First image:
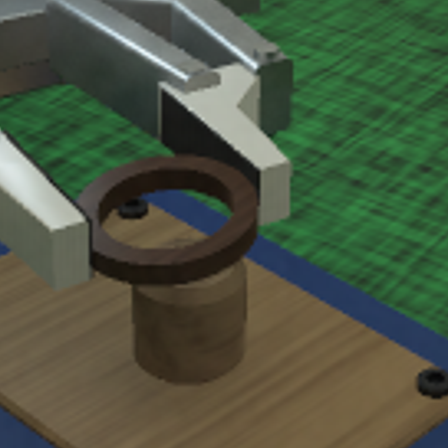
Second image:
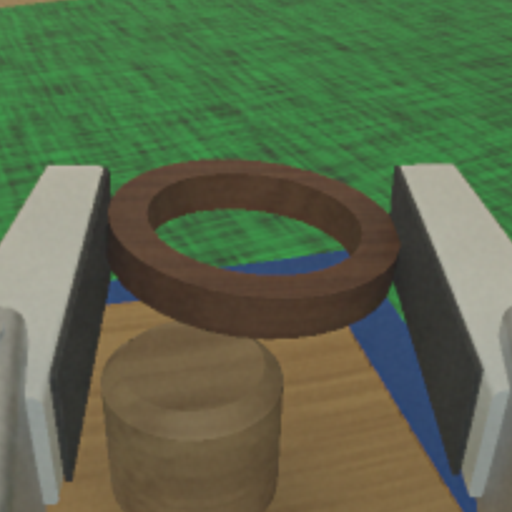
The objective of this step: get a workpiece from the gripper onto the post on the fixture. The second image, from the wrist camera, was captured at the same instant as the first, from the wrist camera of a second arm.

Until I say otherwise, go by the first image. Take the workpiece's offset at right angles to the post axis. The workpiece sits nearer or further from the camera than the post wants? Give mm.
Nearer, 6.2 mm.
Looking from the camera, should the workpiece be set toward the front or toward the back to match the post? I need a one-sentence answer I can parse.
It should be set toward the back.
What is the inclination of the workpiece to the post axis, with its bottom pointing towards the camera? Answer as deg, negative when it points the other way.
-5
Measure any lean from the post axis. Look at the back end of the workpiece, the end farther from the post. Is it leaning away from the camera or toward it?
Toward it
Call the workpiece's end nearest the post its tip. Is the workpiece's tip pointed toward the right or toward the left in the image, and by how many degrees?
Toward the right, 4°
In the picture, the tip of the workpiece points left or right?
right
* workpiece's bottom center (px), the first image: (168, 229)
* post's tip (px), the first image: (189, 262)
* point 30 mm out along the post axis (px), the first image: (189, 102)
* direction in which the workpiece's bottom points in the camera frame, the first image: [-0.01, 0.85, 0.53]
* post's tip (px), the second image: (191, 362)
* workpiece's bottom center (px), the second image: (250, 257)
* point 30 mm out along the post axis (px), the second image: (186, 89)
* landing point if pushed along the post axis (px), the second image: (248, 339)
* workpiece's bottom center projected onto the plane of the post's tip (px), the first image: (168, 284)
